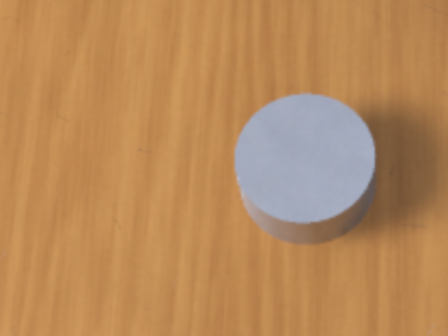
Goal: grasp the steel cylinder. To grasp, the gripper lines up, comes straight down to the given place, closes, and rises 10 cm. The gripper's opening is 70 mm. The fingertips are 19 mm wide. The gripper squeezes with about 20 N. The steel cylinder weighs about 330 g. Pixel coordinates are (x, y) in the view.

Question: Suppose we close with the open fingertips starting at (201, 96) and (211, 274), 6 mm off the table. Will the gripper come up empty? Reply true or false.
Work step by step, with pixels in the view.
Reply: Way in: clear.
Between the pads: nothing. They close 2 mm to the side of it.
Answer: true
